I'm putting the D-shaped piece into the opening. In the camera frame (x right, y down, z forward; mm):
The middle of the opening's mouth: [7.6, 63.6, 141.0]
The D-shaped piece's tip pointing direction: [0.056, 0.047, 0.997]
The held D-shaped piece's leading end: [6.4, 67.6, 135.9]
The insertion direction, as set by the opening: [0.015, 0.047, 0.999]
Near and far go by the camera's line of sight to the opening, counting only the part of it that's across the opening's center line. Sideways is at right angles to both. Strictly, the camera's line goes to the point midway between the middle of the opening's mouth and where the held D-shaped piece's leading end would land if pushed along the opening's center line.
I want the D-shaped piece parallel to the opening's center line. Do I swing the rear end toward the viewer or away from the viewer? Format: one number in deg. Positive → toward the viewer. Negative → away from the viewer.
0

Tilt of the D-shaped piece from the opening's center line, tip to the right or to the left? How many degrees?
2 degrees right

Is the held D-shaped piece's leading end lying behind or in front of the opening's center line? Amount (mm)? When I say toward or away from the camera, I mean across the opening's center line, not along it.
4.2 mm behind

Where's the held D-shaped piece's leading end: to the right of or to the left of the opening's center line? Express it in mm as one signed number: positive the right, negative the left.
-1.5
